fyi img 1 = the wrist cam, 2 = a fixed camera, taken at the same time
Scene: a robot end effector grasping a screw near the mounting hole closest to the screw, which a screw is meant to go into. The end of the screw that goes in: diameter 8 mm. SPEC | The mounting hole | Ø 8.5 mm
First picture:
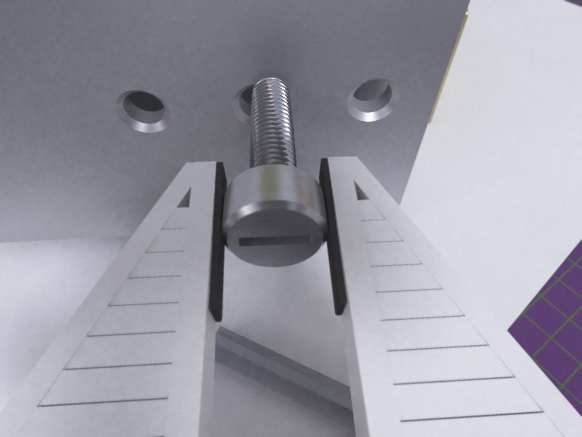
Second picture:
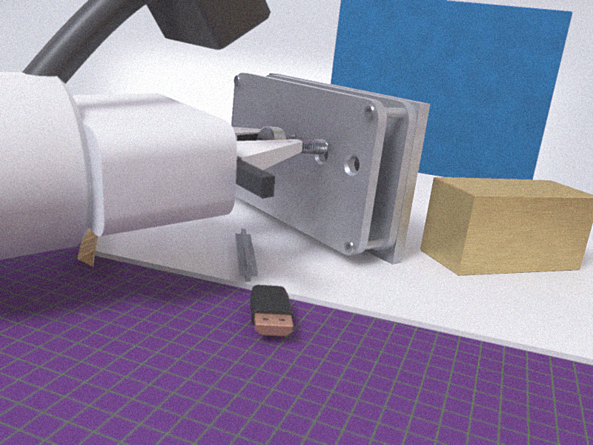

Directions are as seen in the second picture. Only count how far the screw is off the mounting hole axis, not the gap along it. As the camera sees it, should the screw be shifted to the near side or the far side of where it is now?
the far side
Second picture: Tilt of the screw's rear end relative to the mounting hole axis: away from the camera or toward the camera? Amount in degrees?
Toward, 1°
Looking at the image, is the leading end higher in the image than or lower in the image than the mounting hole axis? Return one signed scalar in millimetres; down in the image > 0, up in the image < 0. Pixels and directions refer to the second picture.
-3.5
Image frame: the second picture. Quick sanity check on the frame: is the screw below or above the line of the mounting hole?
Above
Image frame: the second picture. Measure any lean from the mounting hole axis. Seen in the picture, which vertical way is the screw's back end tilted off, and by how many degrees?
Up, 5°
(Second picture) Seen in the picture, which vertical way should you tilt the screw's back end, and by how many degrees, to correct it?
Down, 5°
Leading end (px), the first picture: (271, 94)
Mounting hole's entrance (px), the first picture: (258, 106)
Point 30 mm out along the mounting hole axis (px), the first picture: (260, 221)
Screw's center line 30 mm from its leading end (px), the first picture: (274, 202)
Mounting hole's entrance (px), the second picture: (321, 153)
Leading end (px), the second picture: (323, 147)
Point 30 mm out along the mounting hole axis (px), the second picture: (274, 155)
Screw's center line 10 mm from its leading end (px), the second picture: (308, 145)
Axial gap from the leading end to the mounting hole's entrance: 1.6 mm
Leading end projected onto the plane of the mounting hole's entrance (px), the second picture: (325, 147)
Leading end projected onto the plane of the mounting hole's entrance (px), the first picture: (270, 89)
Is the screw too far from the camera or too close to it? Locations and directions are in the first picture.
Too close to the camera, by 4.4 mm.
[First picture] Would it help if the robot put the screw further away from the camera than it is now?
Yes
